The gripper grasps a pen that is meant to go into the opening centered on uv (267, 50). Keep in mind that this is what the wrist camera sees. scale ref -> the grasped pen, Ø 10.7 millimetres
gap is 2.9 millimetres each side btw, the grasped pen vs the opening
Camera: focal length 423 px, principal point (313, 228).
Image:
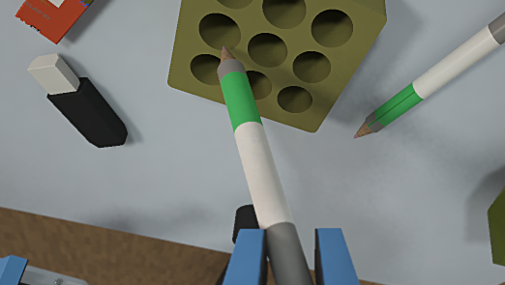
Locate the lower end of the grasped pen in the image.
(224, 47)

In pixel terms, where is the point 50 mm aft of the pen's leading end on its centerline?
(251, 138)

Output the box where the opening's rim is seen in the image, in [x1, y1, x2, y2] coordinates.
[247, 32, 287, 67]

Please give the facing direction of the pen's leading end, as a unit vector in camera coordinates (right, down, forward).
[-0.29, -0.84, 0.46]

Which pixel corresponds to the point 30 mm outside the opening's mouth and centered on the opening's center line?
(261, 102)

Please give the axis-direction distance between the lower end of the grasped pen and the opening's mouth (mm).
1.5 mm

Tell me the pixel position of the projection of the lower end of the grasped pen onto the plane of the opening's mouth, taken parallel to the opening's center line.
(224, 44)

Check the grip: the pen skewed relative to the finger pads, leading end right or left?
left

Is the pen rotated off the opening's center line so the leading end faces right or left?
left

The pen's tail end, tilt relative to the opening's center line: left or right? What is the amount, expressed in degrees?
right, 18°
